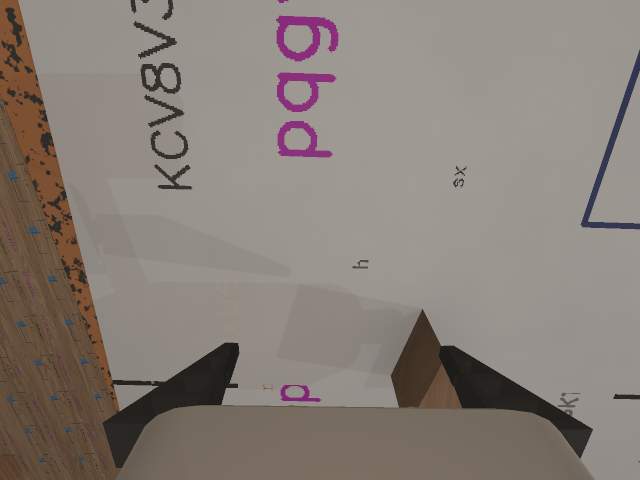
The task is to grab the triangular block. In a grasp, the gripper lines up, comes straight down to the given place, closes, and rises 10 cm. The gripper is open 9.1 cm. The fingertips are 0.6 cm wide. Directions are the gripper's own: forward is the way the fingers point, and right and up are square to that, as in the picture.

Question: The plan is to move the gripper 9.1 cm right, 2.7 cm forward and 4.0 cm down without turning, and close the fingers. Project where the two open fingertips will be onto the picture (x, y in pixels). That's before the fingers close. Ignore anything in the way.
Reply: (413, 374) and (572, 377)

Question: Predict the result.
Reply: A finger hits the triangular block on the way in.
